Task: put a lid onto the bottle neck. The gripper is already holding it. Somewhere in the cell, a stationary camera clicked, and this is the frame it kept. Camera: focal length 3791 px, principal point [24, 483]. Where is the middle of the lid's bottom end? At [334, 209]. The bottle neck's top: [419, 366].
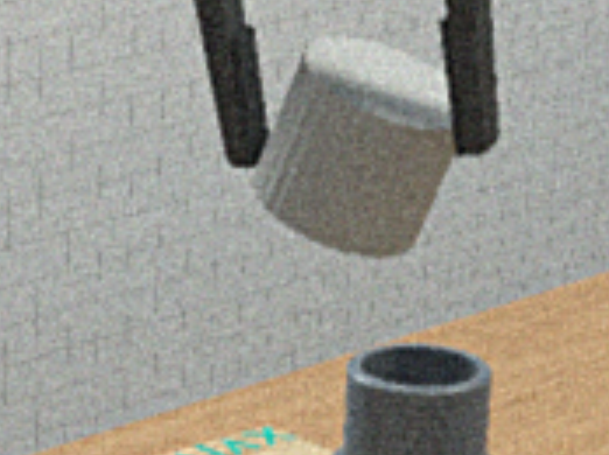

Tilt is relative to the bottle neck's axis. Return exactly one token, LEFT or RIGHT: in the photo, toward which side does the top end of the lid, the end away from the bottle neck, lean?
RIGHT
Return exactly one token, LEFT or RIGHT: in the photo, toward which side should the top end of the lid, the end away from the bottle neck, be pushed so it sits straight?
LEFT
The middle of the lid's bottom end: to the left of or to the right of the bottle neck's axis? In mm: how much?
left, 15.7 mm
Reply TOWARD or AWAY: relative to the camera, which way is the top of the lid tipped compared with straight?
TOWARD
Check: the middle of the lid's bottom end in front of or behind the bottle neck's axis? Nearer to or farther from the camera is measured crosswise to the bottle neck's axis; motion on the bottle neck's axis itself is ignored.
behind
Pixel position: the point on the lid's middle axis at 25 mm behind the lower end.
[387, 83]
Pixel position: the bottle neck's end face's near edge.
[419, 390]
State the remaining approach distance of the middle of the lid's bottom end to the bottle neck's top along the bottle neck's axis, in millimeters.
25.3 mm
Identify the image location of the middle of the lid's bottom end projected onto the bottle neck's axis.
[427, 224]
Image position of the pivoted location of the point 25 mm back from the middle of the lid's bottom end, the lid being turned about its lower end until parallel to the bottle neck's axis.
[340, 66]
